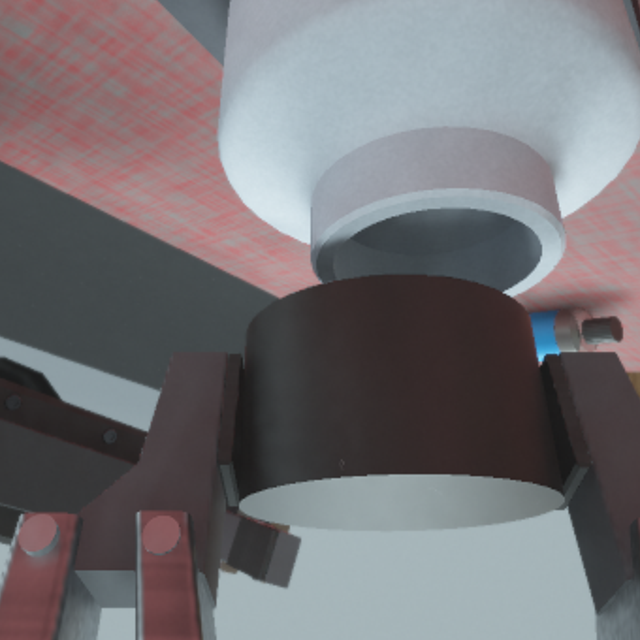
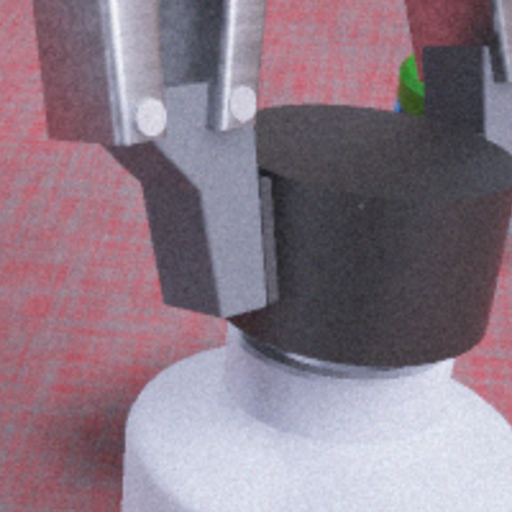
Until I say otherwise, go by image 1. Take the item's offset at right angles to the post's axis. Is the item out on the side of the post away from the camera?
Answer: Yes
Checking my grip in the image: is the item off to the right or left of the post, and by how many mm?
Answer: Left, 8.9 mm
